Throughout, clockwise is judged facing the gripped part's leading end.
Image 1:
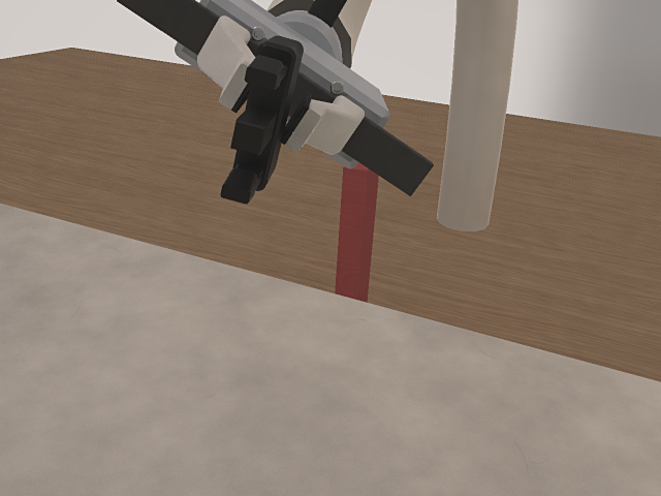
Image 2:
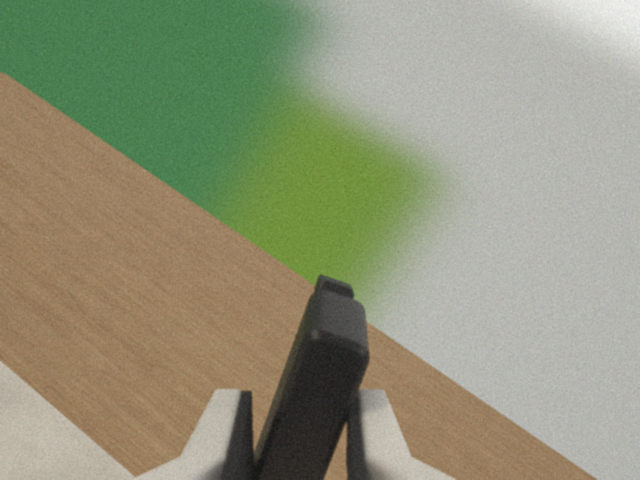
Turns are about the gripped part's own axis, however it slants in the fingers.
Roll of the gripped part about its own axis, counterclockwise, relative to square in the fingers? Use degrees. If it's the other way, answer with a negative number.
+19.0
